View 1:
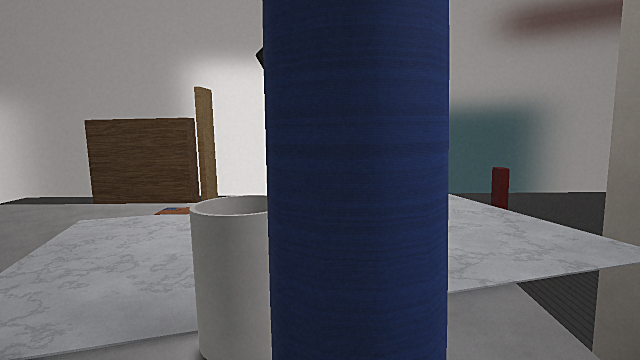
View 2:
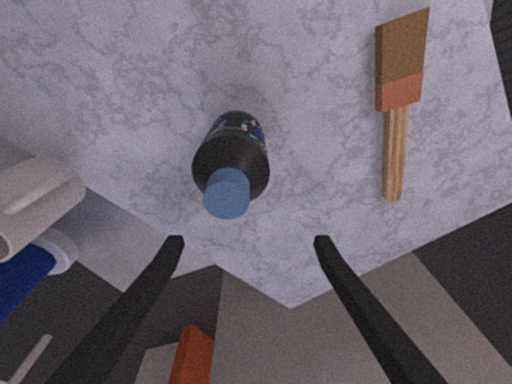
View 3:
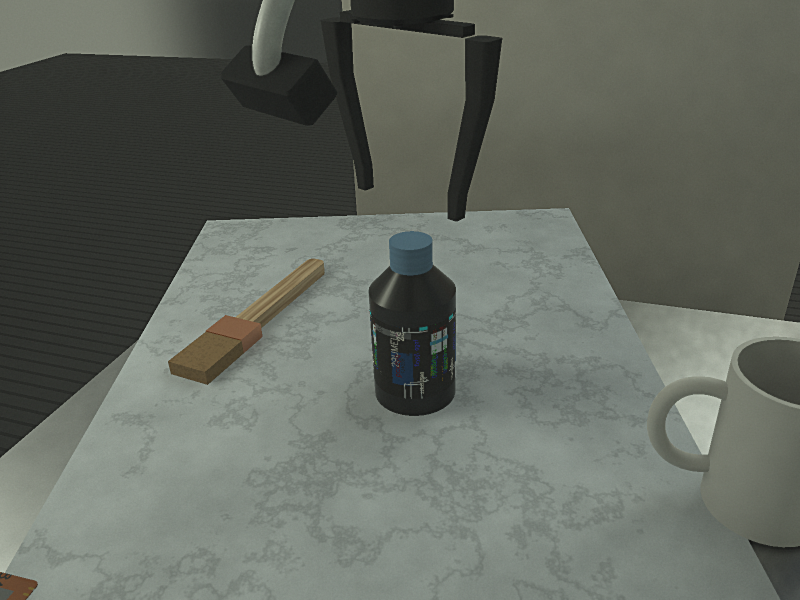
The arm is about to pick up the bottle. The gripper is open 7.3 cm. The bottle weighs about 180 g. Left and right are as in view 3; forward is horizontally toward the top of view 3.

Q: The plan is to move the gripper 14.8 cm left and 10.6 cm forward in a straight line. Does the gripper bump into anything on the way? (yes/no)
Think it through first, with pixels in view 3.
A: Path of the gripper's tip: (408, 201) to (219, 156)
Height above the table: 13.9 cm to 13.9 cm
Nothing is in the way.
Answer: no
